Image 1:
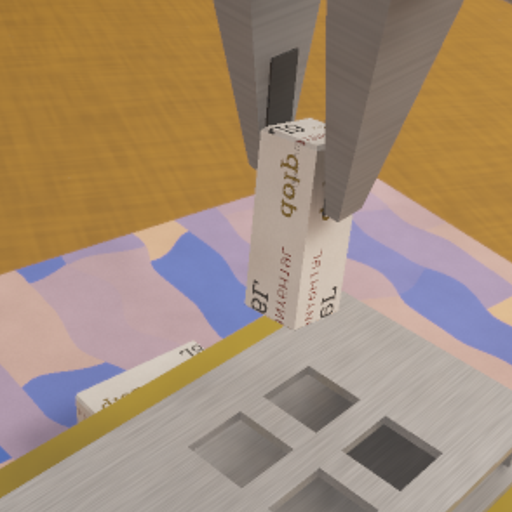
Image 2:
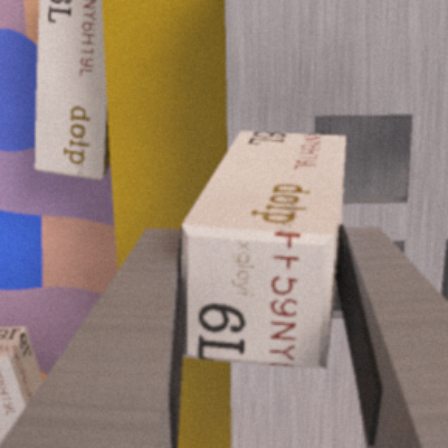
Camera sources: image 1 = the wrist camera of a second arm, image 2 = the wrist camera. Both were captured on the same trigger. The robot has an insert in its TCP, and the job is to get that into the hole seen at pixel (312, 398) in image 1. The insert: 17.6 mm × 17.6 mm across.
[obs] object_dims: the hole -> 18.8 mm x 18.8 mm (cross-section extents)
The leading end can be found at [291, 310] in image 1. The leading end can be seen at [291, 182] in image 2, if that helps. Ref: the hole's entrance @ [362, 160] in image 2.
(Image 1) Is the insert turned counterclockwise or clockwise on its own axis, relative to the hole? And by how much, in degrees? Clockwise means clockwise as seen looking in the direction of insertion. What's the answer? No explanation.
Clockwise, 1 degree
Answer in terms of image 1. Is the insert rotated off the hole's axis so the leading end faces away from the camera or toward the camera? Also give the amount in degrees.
Toward, 9 degrees
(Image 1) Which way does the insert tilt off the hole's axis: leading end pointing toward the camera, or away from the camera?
Toward
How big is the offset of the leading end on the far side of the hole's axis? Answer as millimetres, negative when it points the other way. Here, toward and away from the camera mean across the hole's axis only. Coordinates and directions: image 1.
12
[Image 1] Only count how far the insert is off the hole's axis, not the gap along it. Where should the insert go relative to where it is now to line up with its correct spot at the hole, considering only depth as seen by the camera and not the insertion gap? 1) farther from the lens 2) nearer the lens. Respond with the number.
2
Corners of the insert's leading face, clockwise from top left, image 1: [249, 307], [289, 291], [332, 313], [293, 331]
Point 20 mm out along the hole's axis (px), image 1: [321, 340]
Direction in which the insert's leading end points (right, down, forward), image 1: [-0.12, 0.86, 0.49]
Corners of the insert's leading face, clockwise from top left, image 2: [247, 135], [339, 139], [335, 227], [244, 222]
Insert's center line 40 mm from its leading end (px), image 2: [263, 274]
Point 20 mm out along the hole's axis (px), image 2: [372, 205]
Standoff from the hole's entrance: 19 mm
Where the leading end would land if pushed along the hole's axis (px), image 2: [290, 140]
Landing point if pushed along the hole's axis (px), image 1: [284, 365]
